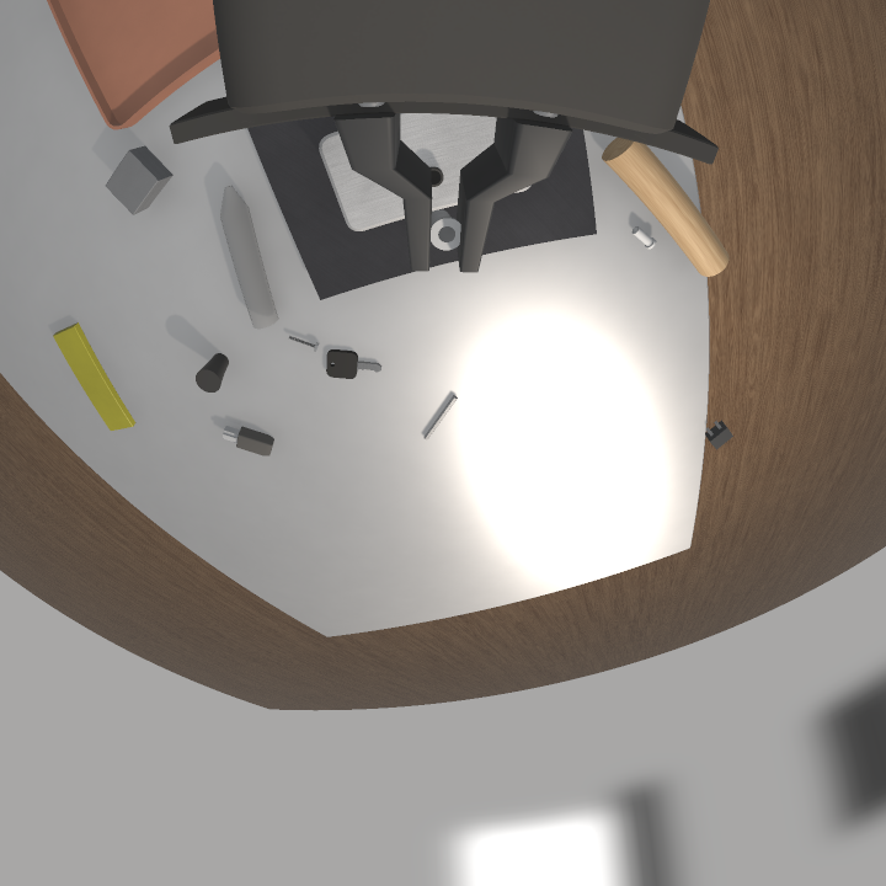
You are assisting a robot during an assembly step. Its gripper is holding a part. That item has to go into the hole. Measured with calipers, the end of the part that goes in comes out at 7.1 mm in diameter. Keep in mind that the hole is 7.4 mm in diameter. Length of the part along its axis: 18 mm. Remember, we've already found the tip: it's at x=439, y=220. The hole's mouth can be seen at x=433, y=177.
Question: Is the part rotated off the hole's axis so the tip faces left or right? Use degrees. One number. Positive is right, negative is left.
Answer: -4
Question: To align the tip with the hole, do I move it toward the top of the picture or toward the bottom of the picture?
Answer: Up
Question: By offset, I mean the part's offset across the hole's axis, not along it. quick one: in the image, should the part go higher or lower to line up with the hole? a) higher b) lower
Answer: a
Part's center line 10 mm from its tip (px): x=443, y=227
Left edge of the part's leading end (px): x=428, y=220
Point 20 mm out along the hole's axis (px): x=434, y=183
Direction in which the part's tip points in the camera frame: [-0.12, -0.69, 0.71]
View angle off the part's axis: 15°
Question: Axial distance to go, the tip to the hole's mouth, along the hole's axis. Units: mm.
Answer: Hard to tell when looking along the axis: probably 76 to 99 mm. A side view would settle it.
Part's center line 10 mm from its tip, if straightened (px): x=440, y=227
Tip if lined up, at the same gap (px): x=440, y=210
